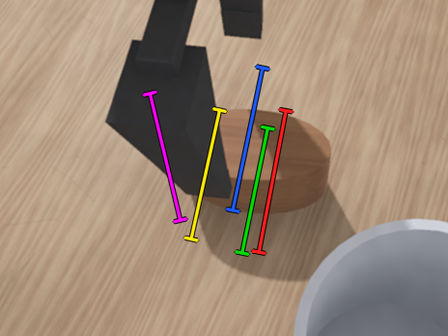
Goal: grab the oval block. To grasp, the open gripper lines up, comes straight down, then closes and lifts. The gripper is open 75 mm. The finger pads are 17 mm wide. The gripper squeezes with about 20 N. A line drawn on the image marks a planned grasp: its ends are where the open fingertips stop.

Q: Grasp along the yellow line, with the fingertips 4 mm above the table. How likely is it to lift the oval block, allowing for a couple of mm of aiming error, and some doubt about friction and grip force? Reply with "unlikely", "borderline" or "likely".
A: likely
